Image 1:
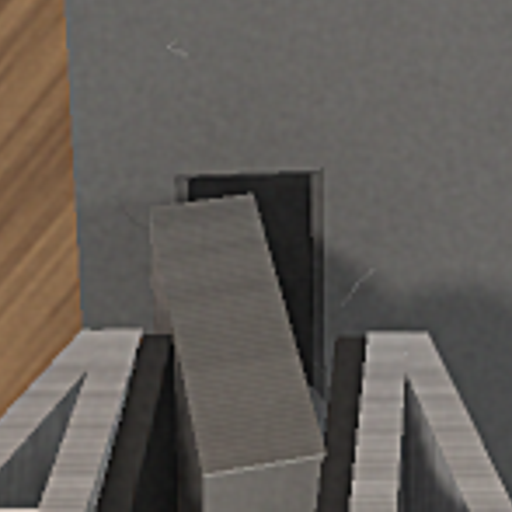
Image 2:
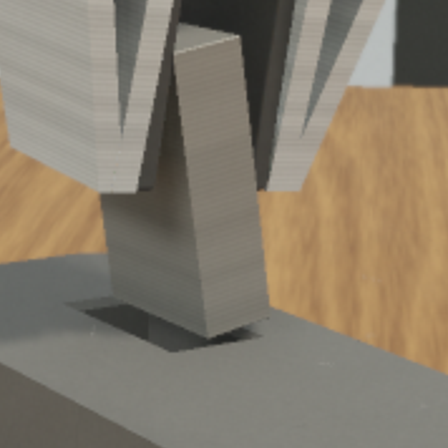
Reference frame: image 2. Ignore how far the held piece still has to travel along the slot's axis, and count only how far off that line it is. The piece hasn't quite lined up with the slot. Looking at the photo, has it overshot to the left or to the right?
It has overshot to the right.
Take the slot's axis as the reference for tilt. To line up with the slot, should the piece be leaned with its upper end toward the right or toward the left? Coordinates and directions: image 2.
Its upper end should be leaned toward the right.
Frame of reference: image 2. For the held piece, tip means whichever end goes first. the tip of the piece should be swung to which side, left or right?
left
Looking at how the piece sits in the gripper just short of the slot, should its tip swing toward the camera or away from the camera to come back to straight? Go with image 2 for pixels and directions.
Its tip should swing 5.3° toward the camera.
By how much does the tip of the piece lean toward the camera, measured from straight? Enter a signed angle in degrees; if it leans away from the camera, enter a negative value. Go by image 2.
-5.3°
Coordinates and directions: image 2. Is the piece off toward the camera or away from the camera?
away from the camera
